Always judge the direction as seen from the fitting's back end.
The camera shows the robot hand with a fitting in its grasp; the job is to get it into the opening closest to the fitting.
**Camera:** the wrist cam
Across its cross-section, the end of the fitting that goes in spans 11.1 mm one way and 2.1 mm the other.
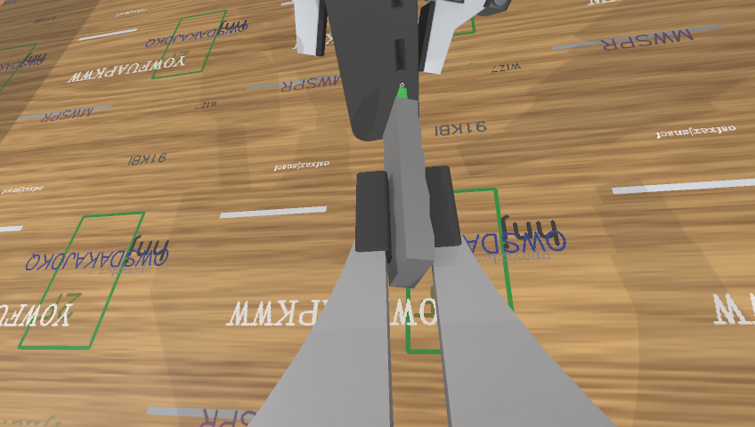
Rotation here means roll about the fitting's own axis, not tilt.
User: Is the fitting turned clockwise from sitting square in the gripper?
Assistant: Yes

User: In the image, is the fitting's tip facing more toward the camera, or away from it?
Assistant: Away
